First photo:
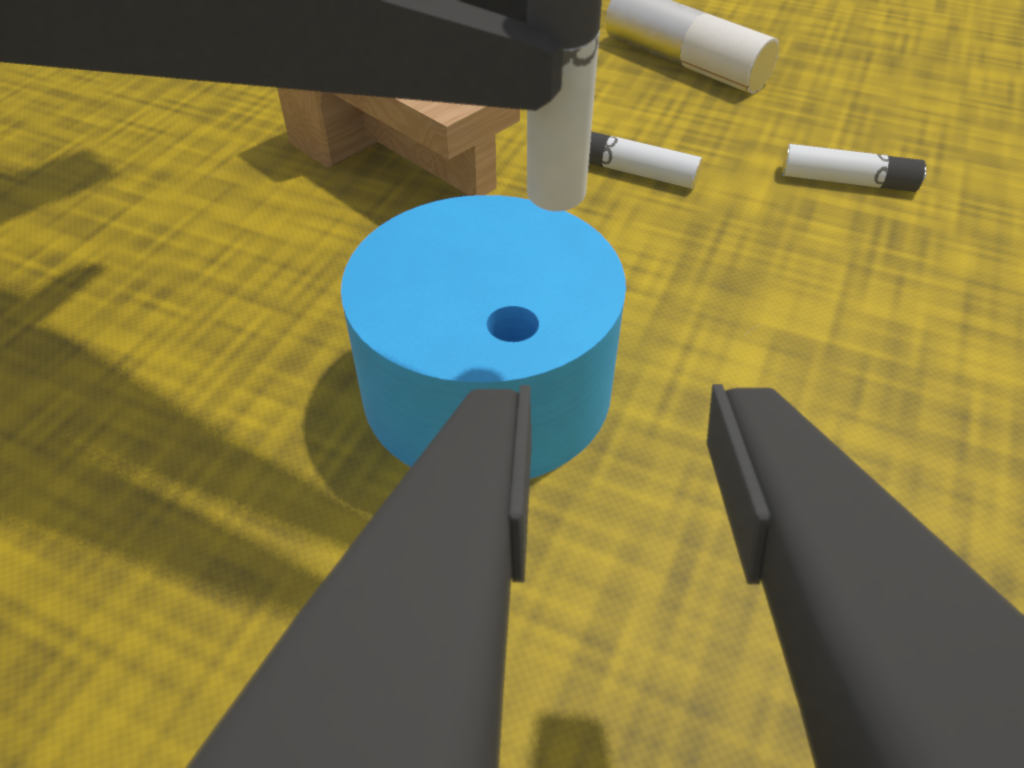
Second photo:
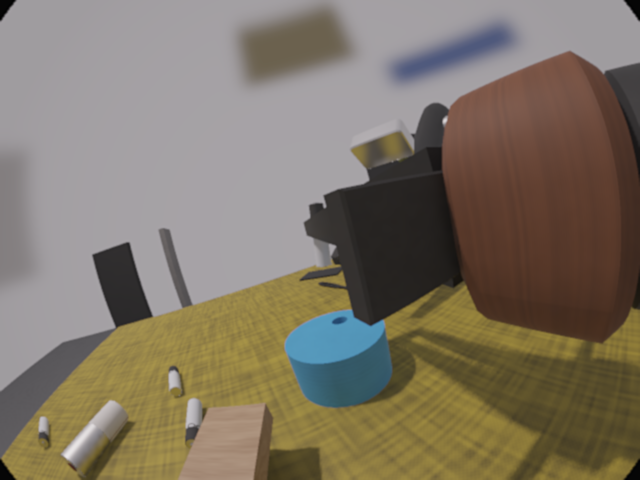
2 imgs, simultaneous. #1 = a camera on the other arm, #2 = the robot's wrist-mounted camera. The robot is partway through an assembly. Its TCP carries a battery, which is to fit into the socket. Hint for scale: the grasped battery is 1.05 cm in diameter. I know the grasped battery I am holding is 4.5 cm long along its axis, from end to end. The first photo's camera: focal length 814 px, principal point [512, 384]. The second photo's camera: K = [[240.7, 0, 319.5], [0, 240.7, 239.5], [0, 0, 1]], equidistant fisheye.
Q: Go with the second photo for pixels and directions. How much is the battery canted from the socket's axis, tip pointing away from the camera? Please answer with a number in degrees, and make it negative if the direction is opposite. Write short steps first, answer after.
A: If it were straight, the battery would be seen about 78° from end-on
It's seen about 84° from end-on
Its top leans 84 - 78 = 6° away from the camera, so its tip points towards the camera
Final answer: -6
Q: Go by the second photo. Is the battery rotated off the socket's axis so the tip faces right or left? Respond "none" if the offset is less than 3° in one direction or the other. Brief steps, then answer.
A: Tip at [324, 265]
30 mm back along its center line: [318, 223]
If it were straight, that would be at [313, 224]
The difference has a component of 5.3 px right
At about 1.44 px/mm, that's 5.3 / 1.44 = 3.7 mm
Its top leans asin(3.7 / 30) = 7° that way, so its tip points left
Final answer: left
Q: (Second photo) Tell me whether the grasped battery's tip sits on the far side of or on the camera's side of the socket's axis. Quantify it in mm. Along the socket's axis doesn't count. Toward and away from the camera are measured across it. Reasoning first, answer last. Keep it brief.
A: The second photo: tip at [324, 265], socket at [339, 320]
The first photo: tip at [556, 191], socket at [512, 323]
Let g be the gap along the axis, d the offset away from the second photo's camera, and s the offset to the right in the second photo
s ≈ -0.7 mm
In the second photo it looks 39.6 mm out along the axis: 0.9 g + 0.43 d = 39.6
In the first photo it looks 23.4 mm out along the axis: 0.73 g - 0.5 d - 0.48 s = 23.4
Solving: g = 38.9 mm, d = 10.7 mm
Final answer: far side, 10.7 mm
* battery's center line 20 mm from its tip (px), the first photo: [560, 97]
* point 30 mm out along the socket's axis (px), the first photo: [513, 209]
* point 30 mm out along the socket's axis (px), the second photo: [329, 281]
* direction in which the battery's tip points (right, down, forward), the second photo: [0.13, 0.99, -0.01]
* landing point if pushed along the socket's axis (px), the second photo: [337, 314]
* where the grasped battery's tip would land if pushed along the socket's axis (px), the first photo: [548, 346]
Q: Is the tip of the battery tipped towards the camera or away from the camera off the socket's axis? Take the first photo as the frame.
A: away
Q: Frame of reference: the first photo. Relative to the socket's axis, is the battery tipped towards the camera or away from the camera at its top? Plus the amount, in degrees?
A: towards, 9°
